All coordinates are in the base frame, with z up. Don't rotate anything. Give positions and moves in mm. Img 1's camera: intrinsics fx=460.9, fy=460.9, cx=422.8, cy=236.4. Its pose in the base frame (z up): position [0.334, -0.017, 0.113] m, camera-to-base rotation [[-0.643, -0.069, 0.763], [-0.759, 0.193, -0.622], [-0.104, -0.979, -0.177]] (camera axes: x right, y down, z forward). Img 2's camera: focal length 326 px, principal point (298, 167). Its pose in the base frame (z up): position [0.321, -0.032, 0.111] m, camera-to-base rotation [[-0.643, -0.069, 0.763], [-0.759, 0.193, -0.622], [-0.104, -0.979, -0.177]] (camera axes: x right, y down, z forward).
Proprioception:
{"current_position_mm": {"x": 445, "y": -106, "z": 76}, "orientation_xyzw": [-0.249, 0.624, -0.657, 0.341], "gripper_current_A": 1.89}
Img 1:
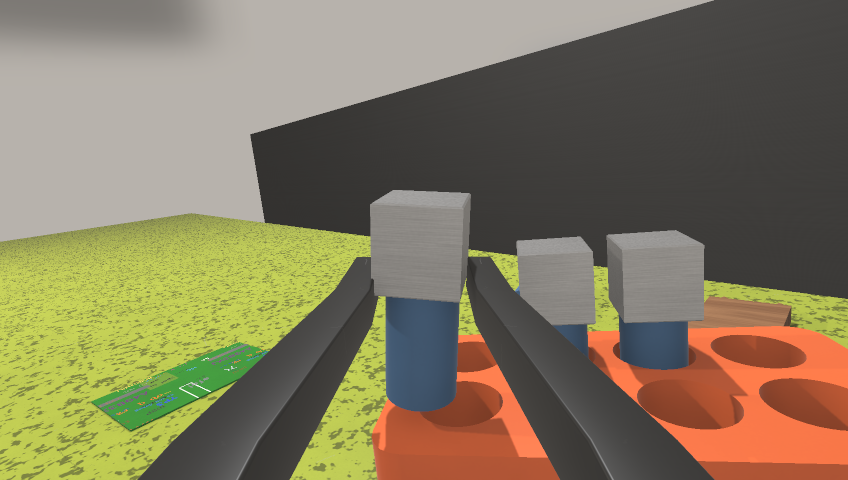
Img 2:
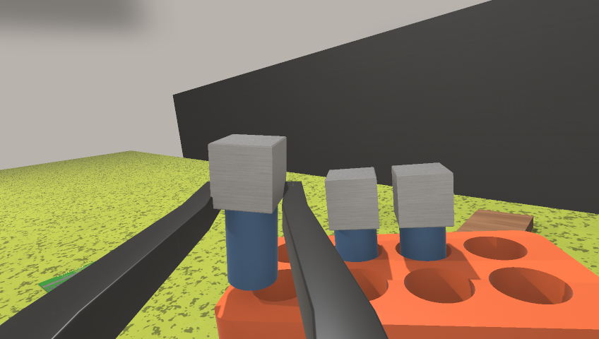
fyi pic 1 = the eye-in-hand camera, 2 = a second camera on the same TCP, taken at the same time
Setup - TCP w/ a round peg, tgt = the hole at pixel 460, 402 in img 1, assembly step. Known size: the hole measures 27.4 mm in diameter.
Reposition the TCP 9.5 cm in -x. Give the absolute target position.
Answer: {"x": 350, "y": -106, "z": 76}
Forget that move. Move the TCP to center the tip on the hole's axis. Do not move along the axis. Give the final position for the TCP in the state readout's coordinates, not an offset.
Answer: {"x": 439, "y": -116, "z": 76}
